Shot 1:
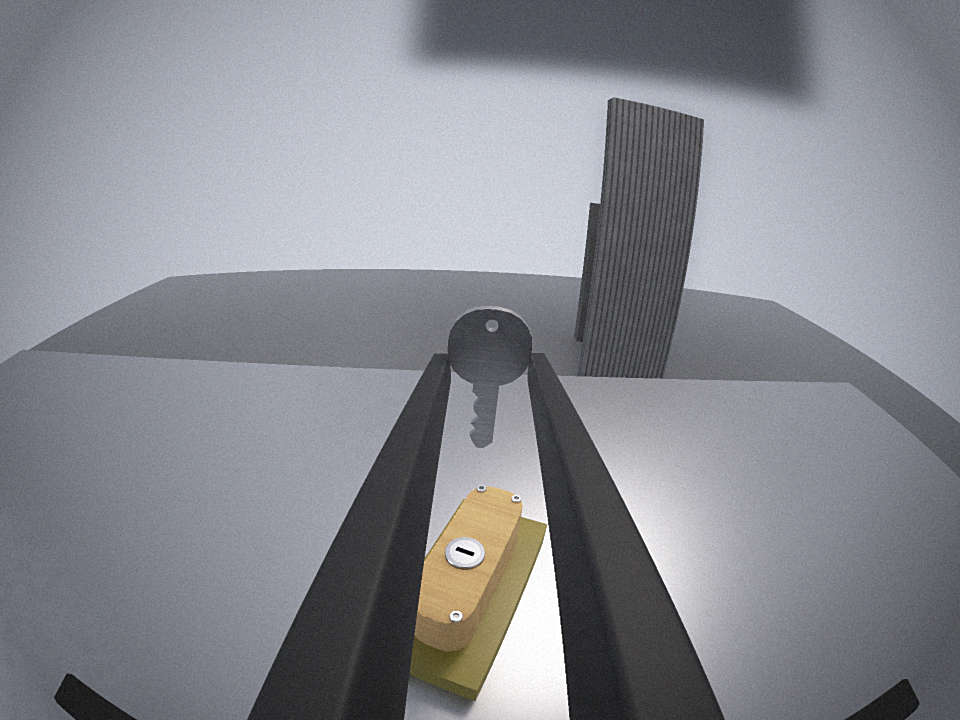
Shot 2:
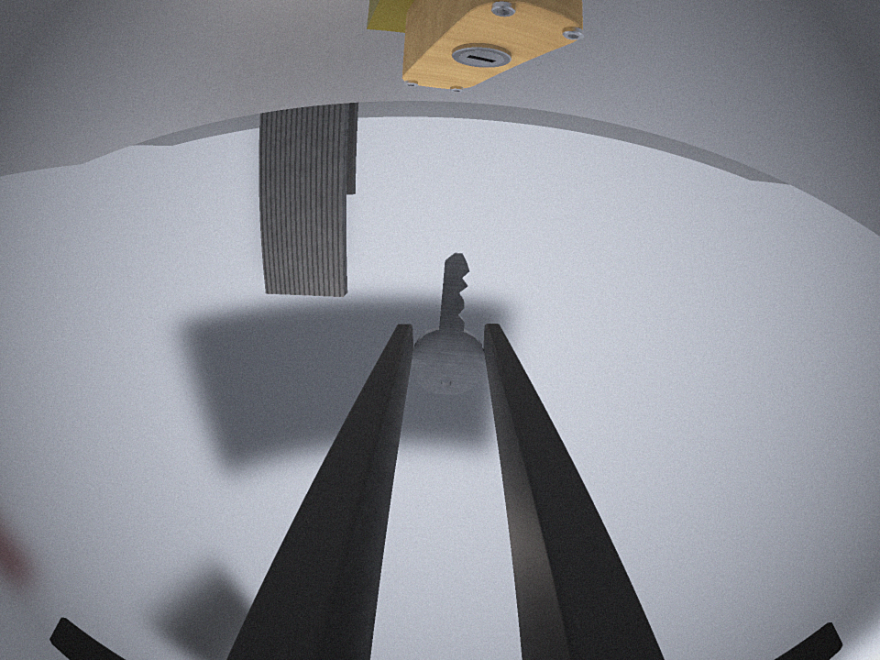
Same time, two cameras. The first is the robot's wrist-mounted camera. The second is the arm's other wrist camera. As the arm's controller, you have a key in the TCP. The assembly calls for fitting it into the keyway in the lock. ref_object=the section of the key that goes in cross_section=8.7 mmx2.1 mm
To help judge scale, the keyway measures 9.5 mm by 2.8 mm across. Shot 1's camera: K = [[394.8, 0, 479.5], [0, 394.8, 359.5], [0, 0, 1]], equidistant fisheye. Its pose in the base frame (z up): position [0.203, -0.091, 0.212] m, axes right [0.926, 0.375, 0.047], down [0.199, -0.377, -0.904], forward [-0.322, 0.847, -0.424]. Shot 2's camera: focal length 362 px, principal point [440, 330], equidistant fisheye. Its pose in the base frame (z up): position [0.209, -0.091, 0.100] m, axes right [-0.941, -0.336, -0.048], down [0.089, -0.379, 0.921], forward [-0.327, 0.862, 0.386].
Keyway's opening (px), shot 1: [465, 551]
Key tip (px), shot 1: [479, 446]
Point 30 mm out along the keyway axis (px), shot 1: [466, 510]
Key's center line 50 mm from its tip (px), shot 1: [492, 318]
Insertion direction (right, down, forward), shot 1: [-0.05, 0.90, 0.42]
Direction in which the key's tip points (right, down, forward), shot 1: [-0.08, 0.89, 0.44]
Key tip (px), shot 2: [458, 253]
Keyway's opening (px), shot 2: [481, 58]
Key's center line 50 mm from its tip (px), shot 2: [445, 384]
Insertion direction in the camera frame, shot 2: [0.05, -0.92, -0.39]
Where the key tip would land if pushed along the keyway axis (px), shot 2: [469, 56]
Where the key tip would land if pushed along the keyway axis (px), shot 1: [473, 554]
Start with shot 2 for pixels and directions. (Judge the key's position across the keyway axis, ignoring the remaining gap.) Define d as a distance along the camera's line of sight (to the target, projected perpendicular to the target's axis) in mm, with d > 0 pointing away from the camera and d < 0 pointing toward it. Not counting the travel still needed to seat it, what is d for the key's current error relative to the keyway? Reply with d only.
-2.0
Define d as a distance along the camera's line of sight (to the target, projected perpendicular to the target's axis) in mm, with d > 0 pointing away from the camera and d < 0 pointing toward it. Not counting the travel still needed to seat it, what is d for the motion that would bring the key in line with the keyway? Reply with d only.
2.0
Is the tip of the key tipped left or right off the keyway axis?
Right
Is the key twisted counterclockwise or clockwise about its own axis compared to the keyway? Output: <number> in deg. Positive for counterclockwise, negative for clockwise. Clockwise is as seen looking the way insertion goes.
21
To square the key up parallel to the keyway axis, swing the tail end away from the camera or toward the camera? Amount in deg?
Away, 1°
